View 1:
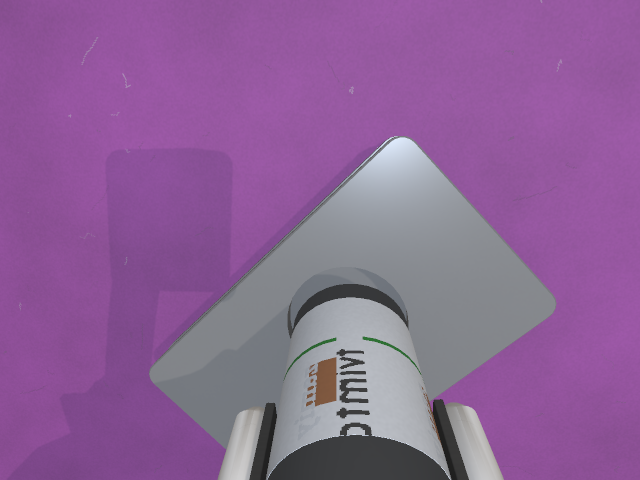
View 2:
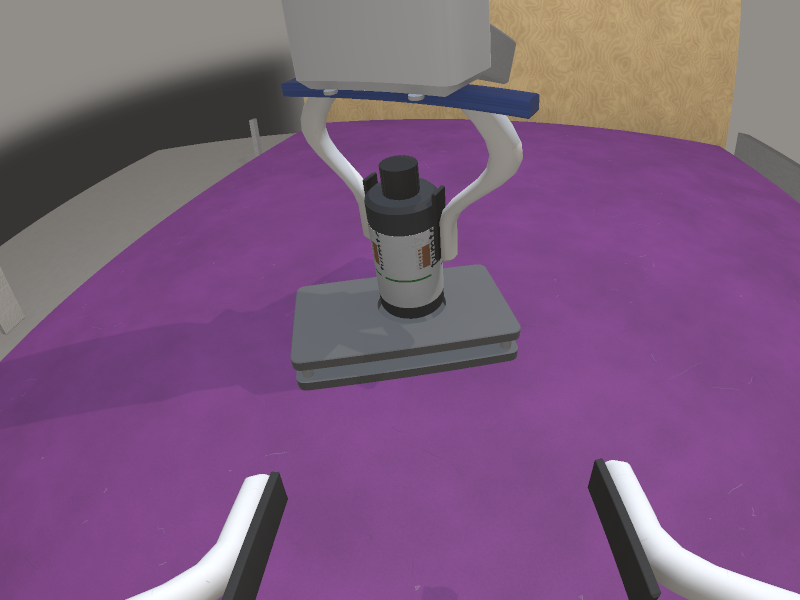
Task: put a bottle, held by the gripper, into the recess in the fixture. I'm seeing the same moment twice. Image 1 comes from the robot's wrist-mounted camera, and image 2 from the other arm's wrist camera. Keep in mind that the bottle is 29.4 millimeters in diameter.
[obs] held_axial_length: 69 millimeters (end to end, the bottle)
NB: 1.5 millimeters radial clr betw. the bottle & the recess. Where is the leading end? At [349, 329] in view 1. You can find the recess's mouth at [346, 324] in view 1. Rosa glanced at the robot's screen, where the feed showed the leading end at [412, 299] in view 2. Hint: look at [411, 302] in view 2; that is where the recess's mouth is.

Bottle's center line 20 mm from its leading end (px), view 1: [352, 384]
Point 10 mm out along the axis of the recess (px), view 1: [345, 343]
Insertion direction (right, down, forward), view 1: [0.10, -0.25, 0.96]
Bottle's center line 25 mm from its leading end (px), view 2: [408, 256]
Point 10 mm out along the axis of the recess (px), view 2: [410, 284]
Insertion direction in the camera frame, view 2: [0.06, 0.82, 0.57]
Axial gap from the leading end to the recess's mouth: 2 mm
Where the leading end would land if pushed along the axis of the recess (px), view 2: [412, 303]
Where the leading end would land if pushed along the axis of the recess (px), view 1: [350, 325]

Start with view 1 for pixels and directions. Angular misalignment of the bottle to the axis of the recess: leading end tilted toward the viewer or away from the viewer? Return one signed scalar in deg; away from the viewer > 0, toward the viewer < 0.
-8

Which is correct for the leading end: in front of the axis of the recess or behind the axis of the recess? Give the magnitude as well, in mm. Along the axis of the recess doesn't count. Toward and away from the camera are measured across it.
0 mm

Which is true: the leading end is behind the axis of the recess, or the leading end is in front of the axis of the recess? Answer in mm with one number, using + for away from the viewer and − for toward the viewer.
0

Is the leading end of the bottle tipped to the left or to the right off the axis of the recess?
Left

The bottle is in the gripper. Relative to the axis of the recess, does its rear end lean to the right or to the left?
Right

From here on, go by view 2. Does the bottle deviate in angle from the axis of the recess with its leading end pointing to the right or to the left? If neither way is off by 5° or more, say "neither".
neither

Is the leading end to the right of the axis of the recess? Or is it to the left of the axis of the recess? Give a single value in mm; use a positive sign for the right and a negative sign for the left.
1
